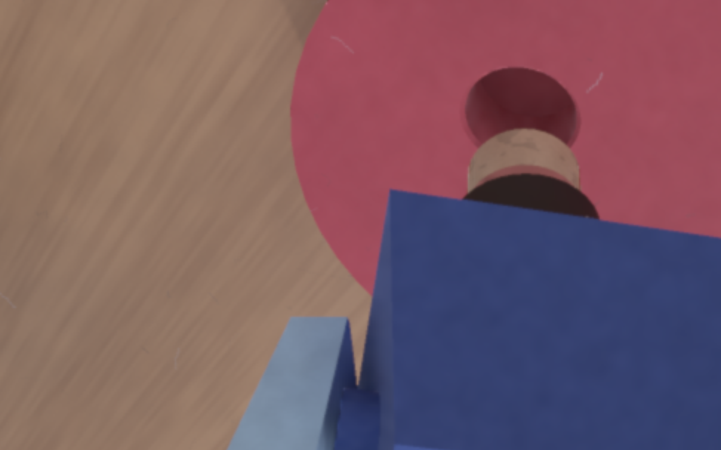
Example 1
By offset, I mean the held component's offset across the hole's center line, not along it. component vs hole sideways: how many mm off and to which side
2 mm, right
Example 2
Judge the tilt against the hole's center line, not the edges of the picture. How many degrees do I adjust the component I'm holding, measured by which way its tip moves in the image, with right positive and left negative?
8°
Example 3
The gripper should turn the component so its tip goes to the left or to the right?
So the tip goes to the right.
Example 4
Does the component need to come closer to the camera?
No.
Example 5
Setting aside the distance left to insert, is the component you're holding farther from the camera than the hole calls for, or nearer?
Nearer
